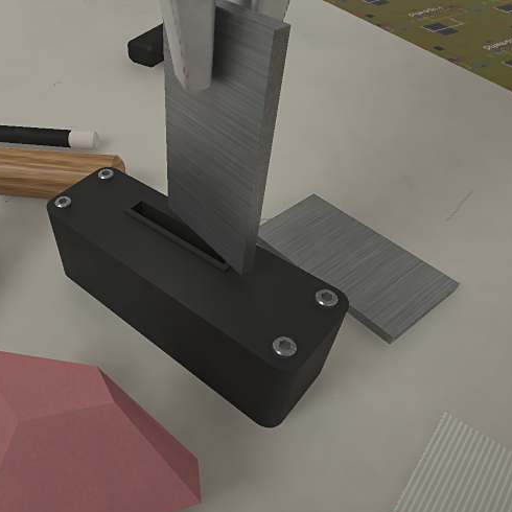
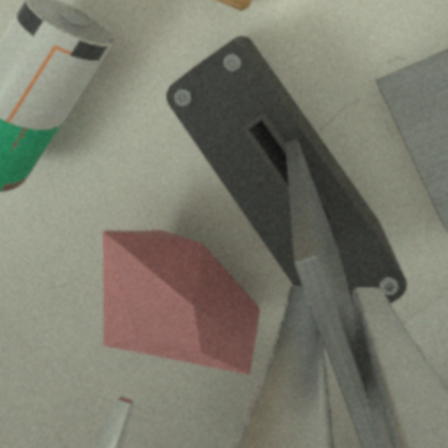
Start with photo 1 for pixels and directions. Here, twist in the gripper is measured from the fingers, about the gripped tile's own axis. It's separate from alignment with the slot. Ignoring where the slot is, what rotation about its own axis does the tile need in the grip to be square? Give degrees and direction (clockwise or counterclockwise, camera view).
18° clockwise
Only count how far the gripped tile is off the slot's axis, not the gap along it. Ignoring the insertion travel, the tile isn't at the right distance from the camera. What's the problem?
It's too close to the camera.
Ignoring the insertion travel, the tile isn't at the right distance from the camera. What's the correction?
Move it farther from the camera.
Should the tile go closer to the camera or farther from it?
Farther
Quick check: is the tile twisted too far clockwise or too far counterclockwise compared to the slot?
clockwise
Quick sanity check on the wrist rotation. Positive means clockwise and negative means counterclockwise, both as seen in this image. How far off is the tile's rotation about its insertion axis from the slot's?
15°
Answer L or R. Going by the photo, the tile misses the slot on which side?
R
